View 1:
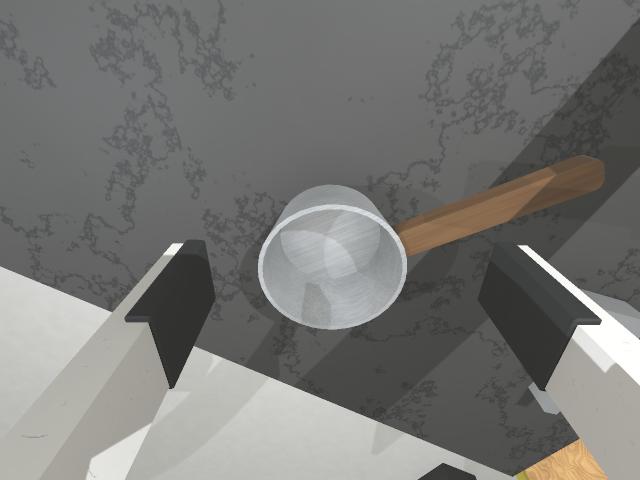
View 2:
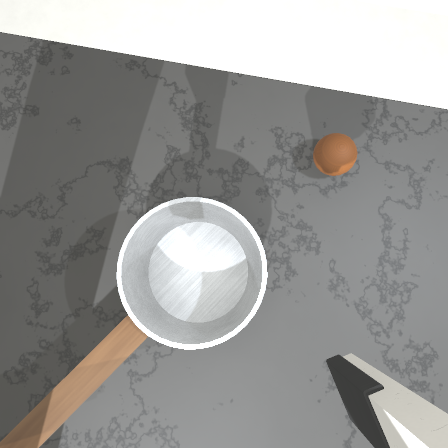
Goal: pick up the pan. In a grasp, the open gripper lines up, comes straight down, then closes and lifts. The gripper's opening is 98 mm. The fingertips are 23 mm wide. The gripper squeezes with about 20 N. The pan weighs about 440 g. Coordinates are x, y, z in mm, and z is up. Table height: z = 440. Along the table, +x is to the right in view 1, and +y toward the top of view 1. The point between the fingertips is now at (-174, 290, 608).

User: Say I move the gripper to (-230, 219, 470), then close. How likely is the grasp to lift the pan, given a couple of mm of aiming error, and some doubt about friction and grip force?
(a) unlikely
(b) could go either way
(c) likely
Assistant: c
